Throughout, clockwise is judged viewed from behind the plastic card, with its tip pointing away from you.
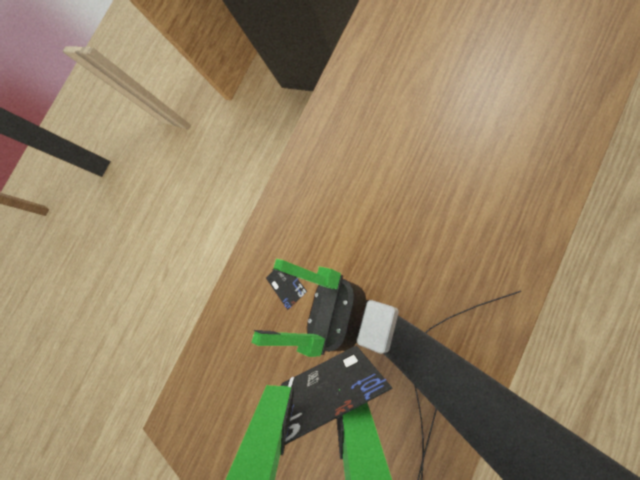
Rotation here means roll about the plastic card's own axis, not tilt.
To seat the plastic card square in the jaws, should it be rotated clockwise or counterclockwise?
clockwise
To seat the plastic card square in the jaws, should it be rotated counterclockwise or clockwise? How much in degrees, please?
clockwise, 28°
